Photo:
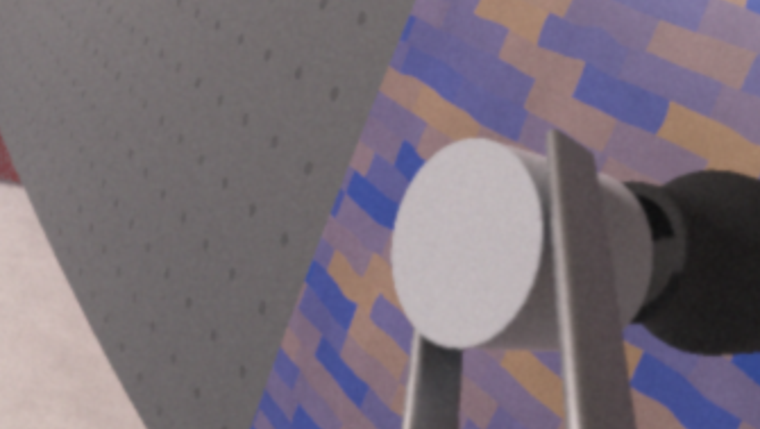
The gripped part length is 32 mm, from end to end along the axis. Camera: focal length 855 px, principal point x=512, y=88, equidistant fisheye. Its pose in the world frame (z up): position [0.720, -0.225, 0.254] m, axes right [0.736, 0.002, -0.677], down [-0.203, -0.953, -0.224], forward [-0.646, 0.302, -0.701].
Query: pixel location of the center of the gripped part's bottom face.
x=576, y=261
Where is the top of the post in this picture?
x=625, y=251
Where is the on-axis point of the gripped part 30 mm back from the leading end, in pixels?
x=467, y=243
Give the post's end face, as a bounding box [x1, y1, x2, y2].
[572, 183, 684, 320]
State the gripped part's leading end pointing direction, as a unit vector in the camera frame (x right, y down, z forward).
[0.67, 0.25, 0.70]
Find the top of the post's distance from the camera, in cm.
18.6 cm
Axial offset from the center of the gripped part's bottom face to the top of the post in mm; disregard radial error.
20.6 mm
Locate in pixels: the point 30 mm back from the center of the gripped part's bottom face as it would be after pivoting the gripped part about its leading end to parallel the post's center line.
x=466, y=247
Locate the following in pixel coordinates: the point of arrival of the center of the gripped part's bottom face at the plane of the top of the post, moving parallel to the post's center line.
x=636, y=268
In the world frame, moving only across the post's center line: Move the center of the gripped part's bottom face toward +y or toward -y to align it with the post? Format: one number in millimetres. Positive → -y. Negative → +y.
-3.7
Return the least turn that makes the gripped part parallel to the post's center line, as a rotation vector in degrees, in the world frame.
[1, -1, 0]
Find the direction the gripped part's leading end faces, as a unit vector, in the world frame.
[-0.01, -0.03, -1.00]
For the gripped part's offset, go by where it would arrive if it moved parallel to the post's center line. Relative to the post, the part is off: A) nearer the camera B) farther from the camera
A
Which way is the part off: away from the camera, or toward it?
toward
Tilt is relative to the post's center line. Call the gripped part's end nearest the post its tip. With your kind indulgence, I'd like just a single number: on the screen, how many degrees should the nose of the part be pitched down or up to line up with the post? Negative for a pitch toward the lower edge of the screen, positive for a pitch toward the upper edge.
+2°
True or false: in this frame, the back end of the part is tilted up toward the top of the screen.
True
